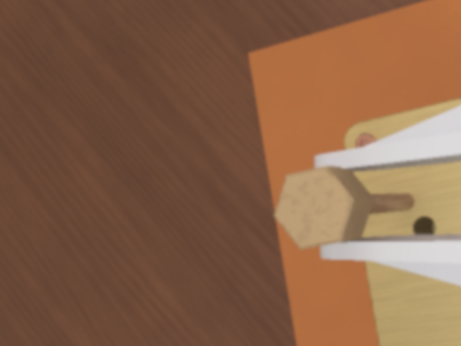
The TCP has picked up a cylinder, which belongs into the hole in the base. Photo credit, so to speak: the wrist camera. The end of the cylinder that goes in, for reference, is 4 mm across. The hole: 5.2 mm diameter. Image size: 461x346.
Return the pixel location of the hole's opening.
(424, 227)
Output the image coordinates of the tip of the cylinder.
(405, 201)
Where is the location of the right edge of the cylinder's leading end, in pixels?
(414, 201)
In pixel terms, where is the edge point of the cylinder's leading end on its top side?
(405, 192)
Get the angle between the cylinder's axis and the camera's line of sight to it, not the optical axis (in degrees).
17
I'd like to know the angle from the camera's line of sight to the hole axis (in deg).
13
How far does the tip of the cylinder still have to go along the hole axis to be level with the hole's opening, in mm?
Can't tell exactly from nearly end-on: roughly 0 to 4 mm. A side view would settle it.
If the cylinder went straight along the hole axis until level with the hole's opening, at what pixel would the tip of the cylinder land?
(406, 201)
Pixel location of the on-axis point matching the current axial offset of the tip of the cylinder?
(423, 227)
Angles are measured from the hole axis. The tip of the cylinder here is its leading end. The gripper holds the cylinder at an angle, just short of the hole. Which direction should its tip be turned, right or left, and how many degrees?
Left, 2 degrees
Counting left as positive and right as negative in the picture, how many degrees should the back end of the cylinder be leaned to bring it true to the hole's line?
-2°
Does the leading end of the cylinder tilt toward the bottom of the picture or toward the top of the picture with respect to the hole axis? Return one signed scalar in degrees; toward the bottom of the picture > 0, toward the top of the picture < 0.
-3
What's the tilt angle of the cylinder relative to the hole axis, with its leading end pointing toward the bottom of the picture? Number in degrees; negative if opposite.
-3
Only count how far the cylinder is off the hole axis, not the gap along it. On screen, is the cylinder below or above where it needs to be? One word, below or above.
above
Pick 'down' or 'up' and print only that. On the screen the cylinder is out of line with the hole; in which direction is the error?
up
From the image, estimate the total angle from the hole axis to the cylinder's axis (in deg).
3
